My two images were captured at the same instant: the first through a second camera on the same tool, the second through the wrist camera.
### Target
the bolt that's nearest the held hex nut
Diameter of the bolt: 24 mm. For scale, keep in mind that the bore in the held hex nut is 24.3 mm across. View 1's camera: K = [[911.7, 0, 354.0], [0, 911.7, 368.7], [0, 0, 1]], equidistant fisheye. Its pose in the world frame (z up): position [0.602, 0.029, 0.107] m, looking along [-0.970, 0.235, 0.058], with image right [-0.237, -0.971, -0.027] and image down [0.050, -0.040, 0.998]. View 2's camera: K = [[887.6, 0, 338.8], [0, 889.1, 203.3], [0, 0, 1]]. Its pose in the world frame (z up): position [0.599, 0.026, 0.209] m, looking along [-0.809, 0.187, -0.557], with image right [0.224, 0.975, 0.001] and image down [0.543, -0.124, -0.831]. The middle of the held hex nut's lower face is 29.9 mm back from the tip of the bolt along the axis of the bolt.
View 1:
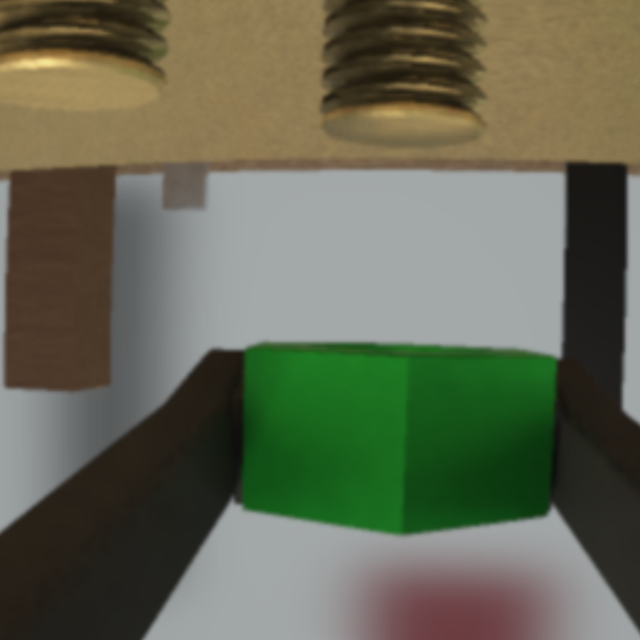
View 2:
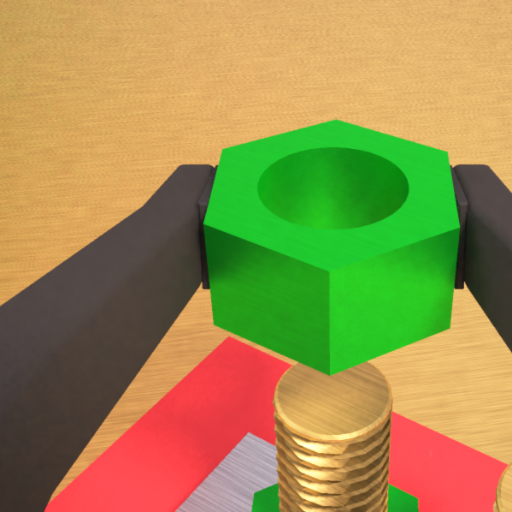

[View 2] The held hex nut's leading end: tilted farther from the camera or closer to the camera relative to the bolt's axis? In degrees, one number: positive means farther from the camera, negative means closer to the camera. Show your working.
If it were straight, the held hex nut would be seen about 51° from end-on
It's seen about 51° from end-on
Its back end leans 51 - 51 = 0°
So: 0

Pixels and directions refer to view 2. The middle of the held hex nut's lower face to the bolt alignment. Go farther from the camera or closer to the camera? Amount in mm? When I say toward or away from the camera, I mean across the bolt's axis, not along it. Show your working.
View 2: leading end at (333, 284), bolt at (333, 392)
View 1: leading end at (397, 347), bolt at (402, 133)
Let g be the gap along the axis, d the offset away from view 2's camera, and s the offset to the right in view 2
s ≈ 0.1 mm
In view 2 it looks 18.1 mm out along the axis: 0.7 g + 0.72 d = 18.1
In view 1 it looks 28.5 mm out along the axis: 0.98 g + 0.2 d - 0.01 s = 28.5
Solving: g = 29.9 mm, d = -3.9 mm
So: Farther, 3.9 mm
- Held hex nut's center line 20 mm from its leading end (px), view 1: (392, 494)
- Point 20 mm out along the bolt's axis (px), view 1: (399, 275)
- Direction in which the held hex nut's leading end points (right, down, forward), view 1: [0.03, -1.00, -0.06]
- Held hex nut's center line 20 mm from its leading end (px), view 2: (333, 187)
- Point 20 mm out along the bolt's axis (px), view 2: (333, 314)
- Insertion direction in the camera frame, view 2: [0.00, 0.83, 0.56]
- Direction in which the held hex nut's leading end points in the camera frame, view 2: [0.00, 0.83, 0.56]
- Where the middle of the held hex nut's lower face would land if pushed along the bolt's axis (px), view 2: (333, 406)
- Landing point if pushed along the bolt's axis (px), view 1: (403, 127)

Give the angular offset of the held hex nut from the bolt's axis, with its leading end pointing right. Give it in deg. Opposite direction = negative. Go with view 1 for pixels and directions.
0

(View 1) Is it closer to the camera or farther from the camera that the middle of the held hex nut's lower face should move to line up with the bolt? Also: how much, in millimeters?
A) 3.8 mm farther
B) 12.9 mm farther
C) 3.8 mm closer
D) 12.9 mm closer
A

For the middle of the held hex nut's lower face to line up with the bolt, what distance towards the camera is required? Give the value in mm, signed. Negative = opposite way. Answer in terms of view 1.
-3.8
